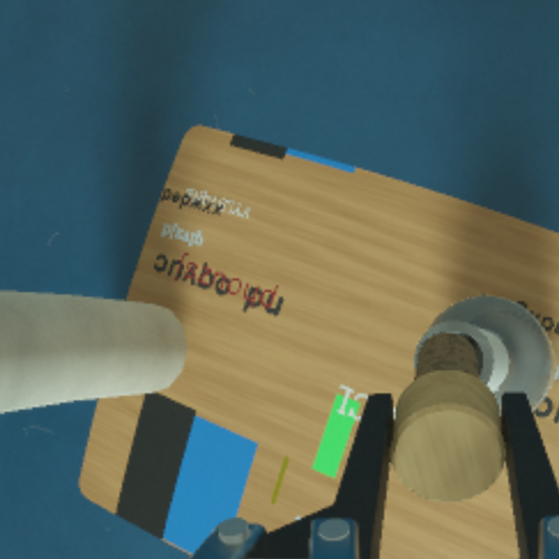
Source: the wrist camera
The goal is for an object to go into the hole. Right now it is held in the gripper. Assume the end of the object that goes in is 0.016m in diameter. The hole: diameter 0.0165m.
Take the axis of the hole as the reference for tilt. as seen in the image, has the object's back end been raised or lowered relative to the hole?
it's been lowered.
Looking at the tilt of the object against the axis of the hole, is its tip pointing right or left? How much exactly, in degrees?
9.4 degrees left
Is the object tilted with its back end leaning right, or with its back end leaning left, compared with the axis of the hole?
right
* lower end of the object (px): (447, 359)
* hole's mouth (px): (453, 361)
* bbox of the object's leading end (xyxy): [418, 332, 476, 385]
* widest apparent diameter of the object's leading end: 58 px
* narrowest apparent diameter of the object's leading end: 53 px
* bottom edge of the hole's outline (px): (453, 391)
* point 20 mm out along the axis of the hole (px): (440, 360)
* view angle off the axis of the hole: 9.6 degrees
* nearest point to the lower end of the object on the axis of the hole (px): (444, 360)
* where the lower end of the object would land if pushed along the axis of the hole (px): (456, 360)
